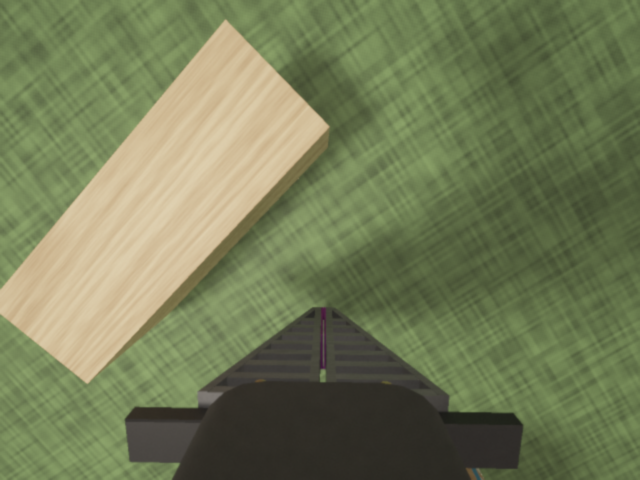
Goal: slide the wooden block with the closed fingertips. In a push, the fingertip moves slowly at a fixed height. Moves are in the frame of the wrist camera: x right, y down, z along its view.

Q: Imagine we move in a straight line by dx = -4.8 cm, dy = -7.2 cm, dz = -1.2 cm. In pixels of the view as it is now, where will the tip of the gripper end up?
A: (226, 181)

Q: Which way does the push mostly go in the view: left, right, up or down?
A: up

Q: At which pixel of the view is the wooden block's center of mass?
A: (188, 211)

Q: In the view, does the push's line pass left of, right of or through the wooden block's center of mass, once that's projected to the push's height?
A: Right of it

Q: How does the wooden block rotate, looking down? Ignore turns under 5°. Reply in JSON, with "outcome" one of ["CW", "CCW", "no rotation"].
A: {"outcome": "CCW"}
